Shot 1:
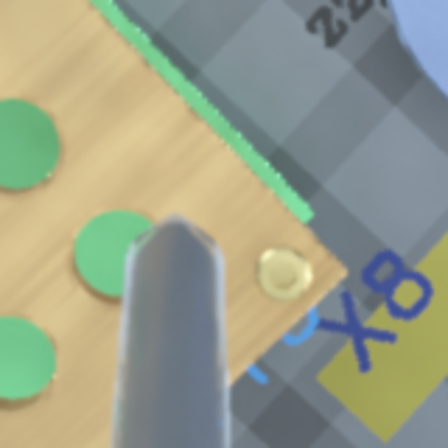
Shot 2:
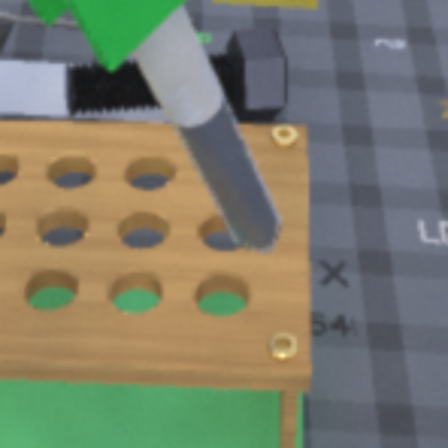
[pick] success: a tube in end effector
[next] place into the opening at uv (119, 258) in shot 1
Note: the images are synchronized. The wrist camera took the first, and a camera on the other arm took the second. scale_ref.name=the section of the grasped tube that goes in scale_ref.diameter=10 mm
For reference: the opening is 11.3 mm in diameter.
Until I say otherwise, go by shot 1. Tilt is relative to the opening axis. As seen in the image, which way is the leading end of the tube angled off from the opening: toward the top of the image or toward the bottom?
top
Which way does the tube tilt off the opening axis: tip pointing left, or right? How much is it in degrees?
right, 1°
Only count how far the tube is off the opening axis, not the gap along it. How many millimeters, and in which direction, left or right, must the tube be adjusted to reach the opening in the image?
6.5 mm, left
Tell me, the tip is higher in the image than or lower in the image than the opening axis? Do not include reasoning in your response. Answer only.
higher
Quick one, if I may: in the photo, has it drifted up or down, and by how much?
Up, 6.3 mm
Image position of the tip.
(175, 223)
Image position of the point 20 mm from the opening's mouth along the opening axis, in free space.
(112, 292)
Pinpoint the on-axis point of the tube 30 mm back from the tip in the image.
(171, 386)
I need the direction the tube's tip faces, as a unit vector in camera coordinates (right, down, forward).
[0.02, -0.39, 0.92]
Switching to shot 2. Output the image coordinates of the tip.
(267, 249)
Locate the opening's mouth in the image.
(221, 293)
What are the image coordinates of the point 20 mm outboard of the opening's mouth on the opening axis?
(221, 226)
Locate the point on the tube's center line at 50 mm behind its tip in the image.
(196, 108)
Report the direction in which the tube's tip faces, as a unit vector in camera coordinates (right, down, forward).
[0.33, 0.51, 0.80]
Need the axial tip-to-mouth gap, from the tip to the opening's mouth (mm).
13.9 mm
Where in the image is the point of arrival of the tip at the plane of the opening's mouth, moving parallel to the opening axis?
(265, 294)
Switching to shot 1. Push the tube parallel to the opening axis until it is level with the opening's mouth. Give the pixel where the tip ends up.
(175, 205)
